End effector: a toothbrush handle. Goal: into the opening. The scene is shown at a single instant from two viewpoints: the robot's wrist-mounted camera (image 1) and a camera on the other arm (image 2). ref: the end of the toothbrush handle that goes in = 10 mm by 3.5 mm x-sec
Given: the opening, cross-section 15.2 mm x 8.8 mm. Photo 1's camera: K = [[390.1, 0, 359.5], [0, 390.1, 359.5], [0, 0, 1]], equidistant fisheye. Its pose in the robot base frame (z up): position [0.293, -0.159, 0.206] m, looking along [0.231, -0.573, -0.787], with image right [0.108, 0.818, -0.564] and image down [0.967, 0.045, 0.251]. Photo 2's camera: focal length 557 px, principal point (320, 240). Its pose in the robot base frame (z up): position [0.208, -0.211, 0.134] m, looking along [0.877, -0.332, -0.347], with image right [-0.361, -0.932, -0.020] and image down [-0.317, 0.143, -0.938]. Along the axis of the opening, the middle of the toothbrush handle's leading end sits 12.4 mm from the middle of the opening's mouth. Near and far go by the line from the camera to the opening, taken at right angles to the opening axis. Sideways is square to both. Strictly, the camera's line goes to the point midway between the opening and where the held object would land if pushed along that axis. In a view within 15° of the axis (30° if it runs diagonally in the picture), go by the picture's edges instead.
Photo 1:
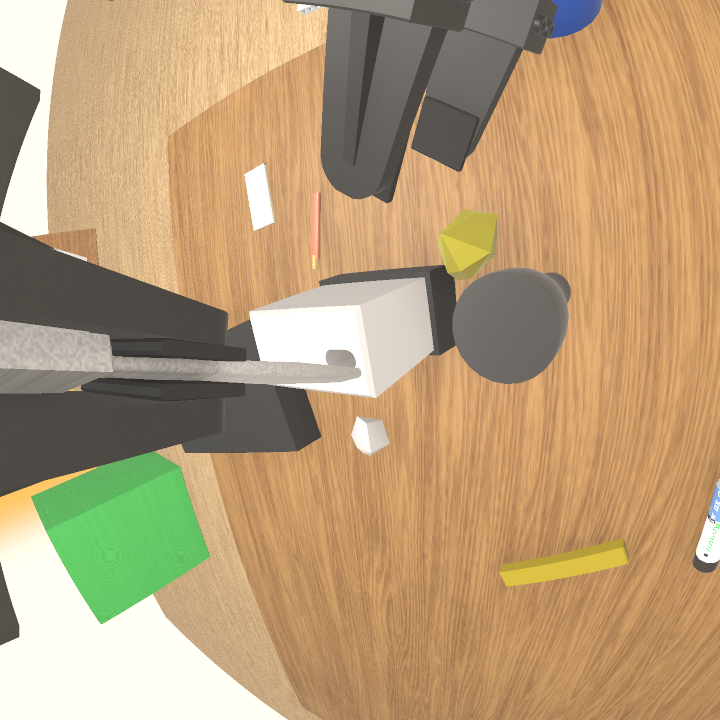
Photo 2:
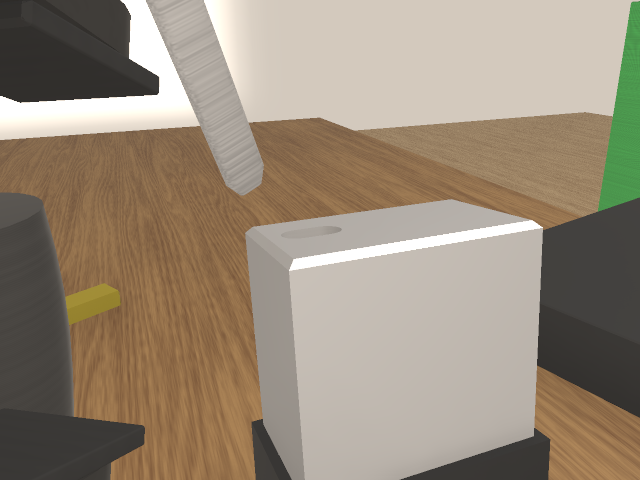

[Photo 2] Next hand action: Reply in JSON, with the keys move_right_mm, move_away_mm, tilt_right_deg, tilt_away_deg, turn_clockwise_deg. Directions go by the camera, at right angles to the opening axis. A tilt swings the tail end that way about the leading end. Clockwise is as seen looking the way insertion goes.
{"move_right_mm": 13.6, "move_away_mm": 3.6, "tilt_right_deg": 12, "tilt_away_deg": 28, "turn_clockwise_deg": 14}
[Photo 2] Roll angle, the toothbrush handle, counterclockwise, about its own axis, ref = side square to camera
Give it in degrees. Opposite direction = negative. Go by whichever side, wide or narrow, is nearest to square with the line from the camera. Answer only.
21
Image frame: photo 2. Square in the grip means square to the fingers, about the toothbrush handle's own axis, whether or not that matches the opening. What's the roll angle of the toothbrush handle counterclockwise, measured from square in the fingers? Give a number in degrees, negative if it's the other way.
15
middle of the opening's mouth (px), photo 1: (340, 359)
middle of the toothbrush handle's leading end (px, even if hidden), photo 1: (351, 375)
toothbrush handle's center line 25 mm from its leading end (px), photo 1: (326, 374)
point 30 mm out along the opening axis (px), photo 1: (288, 390)
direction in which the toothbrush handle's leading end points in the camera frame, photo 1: [0.27, 0.04, 0.96]
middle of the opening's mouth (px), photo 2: (311, 232)
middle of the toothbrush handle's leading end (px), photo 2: (250, 187)
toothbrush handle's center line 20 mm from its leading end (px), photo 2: (220, 113)
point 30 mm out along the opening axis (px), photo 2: (303, 105)
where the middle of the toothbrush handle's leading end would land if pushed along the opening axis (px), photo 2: (255, 240)
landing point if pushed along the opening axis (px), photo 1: (370, 362)
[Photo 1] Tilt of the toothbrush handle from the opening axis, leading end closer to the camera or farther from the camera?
farther
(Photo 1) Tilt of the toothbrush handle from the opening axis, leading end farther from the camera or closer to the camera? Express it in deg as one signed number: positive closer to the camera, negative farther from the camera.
-29
